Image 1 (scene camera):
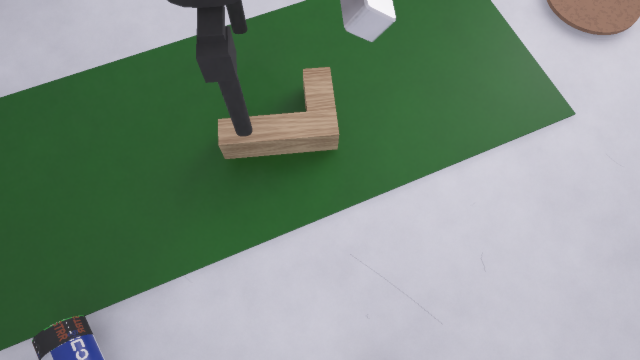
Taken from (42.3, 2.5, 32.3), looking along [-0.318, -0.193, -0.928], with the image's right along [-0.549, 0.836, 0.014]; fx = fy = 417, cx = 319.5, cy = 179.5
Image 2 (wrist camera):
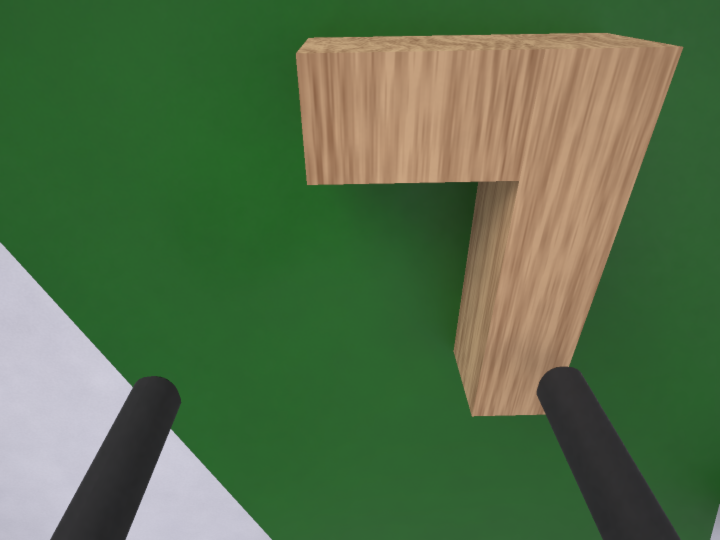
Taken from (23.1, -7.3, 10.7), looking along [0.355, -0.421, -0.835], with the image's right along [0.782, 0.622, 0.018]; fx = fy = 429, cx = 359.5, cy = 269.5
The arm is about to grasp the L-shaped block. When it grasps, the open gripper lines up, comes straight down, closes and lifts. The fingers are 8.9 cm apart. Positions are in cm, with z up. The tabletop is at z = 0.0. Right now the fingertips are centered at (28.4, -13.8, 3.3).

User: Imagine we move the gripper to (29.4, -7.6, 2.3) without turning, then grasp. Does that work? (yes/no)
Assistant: yes

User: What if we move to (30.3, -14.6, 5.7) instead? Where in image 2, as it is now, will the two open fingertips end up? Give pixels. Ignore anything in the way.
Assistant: (211, 526) and (598, 516)
